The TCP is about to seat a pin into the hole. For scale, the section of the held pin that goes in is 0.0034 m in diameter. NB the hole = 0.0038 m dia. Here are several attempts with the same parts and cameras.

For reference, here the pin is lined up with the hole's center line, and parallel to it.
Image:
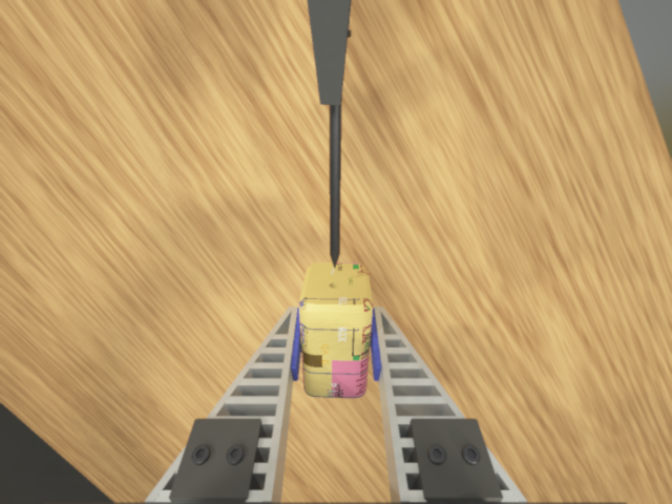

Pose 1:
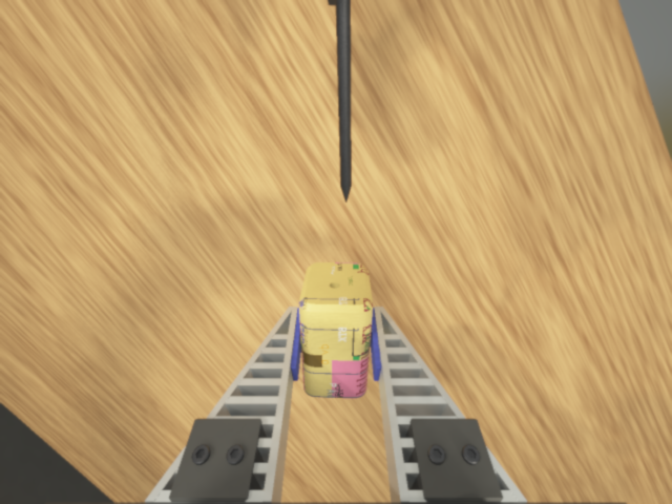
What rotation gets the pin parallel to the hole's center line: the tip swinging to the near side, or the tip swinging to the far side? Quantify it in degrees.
8° to the near side
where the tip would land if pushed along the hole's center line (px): x=344, y=284
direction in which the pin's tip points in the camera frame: [0.03, 0.83, 0.55]

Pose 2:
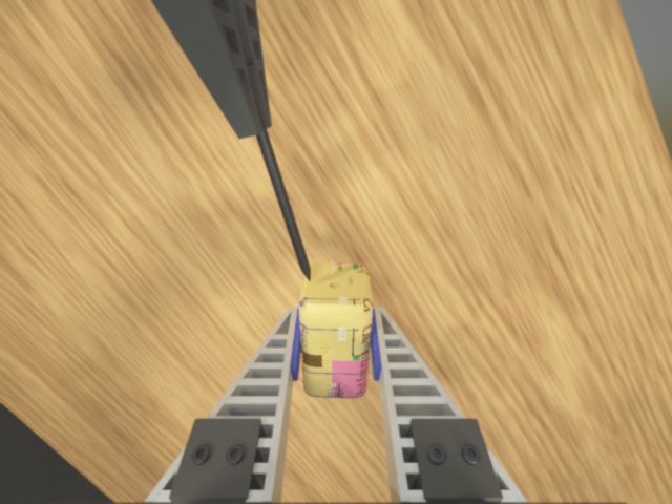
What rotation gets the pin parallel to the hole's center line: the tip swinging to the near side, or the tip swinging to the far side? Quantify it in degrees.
3° to the near side
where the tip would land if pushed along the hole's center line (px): x=309, y=285
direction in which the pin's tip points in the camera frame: [0.22, 0.85, 0.47]

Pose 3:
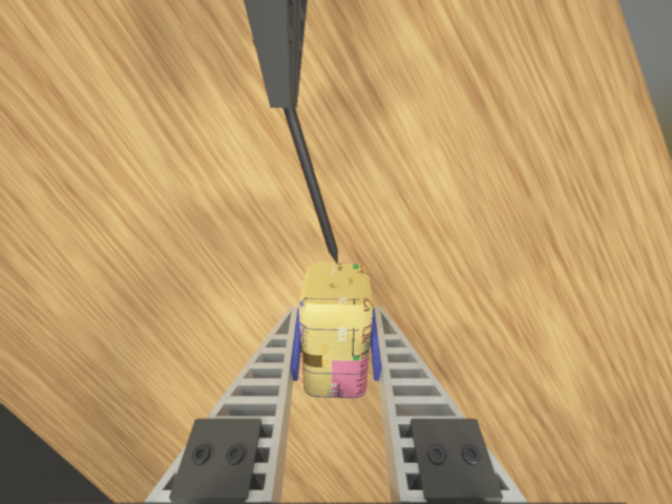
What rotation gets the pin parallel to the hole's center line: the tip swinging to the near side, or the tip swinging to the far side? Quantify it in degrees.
0°
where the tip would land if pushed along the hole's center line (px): x=336, y=284
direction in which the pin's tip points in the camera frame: [0.27, 0.87, 0.41]

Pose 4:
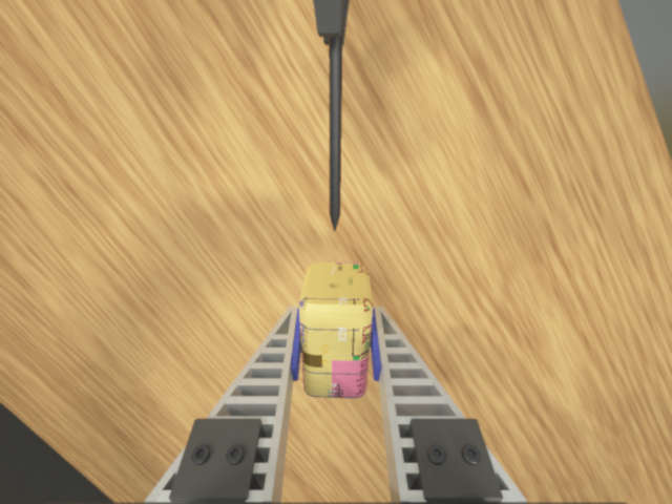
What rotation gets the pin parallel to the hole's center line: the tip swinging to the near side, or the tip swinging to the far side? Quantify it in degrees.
4° to the far side
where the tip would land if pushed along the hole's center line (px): x=334, y=291
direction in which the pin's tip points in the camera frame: [-0.01, 0.93, 0.36]

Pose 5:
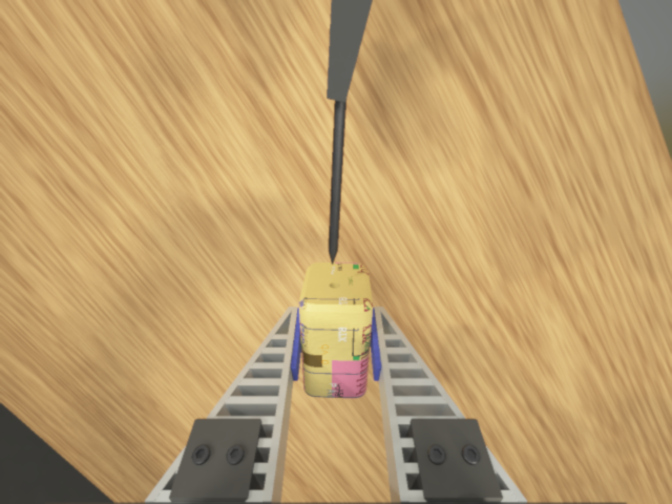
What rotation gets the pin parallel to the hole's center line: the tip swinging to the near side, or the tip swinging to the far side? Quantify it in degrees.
3° to the far side
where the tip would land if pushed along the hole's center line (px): x=332, y=284
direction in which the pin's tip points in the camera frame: [-0.05, 0.92, 0.39]

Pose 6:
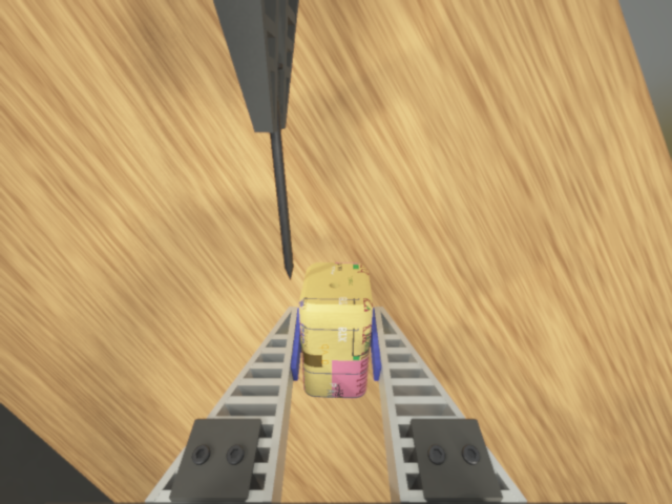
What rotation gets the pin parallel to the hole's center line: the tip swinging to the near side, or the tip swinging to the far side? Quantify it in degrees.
0°
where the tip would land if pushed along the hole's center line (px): x=290, y=280
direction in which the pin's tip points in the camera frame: [0.02, 0.90, 0.43]
